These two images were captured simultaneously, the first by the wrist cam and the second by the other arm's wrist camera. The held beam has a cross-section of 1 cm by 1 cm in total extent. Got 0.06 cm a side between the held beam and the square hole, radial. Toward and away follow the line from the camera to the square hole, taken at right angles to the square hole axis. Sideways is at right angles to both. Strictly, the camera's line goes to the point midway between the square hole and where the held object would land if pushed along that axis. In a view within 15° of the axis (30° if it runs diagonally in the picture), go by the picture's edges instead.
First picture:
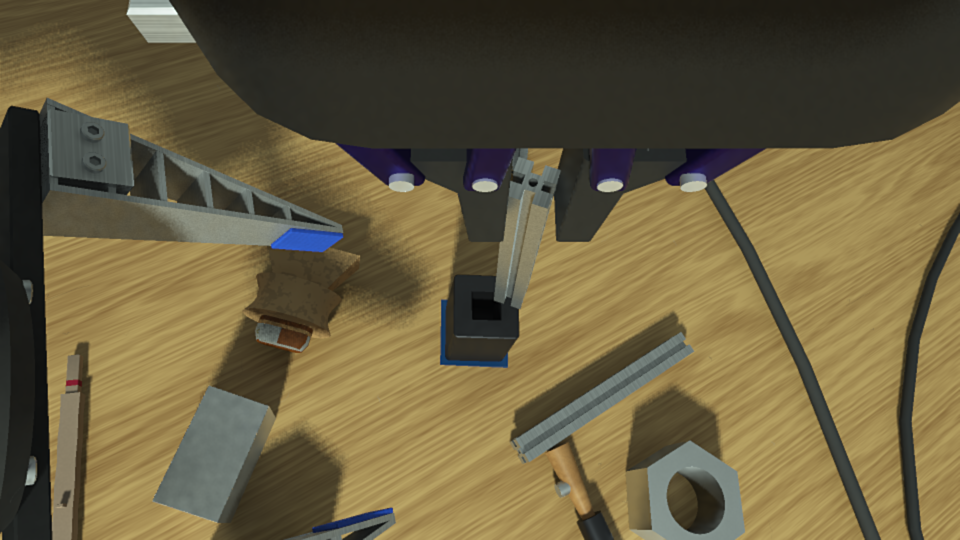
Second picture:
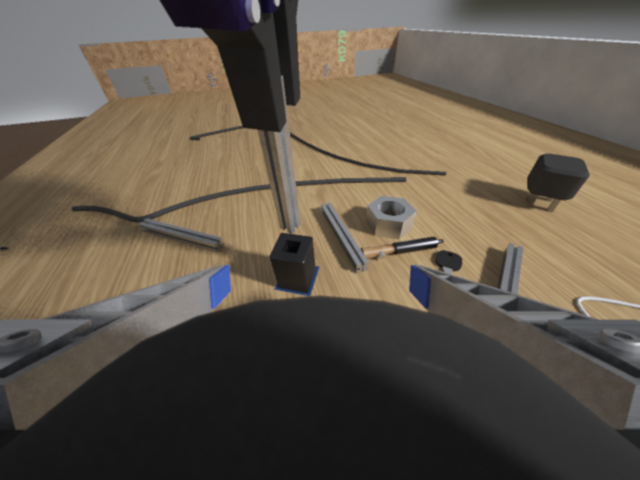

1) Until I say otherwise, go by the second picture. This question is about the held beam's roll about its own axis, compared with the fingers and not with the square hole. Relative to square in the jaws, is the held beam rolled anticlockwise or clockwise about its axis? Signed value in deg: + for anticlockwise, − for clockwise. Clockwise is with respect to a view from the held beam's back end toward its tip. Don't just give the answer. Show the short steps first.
Across its tip, its midline runs from x=284, y=223 to x=296, y=229
Square in the fingers, that would run from x=283, y=225 to x=297, y=227
So it's rolled about 19° clockwise
=> -19
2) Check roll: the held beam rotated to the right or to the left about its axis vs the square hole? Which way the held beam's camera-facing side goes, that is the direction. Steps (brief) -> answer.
Across its tip, its midline runs from x=284, y=223 to x=296, y=229
Matched to the square hole, that would run from x=283, y=225 to x=297, y=227
So it's rolled about 19° to the left
=> Left
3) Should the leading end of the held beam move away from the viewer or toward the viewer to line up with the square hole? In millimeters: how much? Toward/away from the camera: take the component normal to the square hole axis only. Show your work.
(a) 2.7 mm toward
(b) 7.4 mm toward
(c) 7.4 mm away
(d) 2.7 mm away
The second picture: tip at x=290, y=226, square hole at x=291, y=246
The first picture: tip at x=511, y=292, square hole at x=486, y=305
Let g be the gap along the axis, d the offset away from the second picture's camera, and s the offset to the right in the second picture
s ≈ 1.7 mm
In the second picture it looks 13.5 mm out along the axis: 0.68 g + 0.73 d - 0.01 s = 13.5
In the first picture it looks 6.1 mm across the axis (right is positive): 0.65 d + 0.76 s = 6.1
Solving: g = 11.9 mm, d = 7.4 mm
=> b
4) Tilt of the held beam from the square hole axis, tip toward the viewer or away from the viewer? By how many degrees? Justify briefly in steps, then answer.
If it were straight, the held beam would be seen about 48° from end-on
It's seen about 39° from end-on
Its back end leans 48 - 39 = 9° toward the viewer, so its tip points away from the viewer
=> Away, 9°
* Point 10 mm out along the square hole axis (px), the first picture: x=490, y=297
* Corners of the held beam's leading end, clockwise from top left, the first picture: x=502, y=275, x=529, y=283, x=520, y=309, x=493, y=300
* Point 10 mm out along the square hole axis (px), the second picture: x=289, y=236
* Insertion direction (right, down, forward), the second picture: [0.05, 0.69, 0.72]
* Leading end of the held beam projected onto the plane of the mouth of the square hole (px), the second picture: x=292, y=238
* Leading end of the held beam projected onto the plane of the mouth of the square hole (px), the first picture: x=505, y=302
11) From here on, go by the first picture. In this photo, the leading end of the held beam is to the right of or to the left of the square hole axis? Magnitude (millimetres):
Right, 5.9 mm
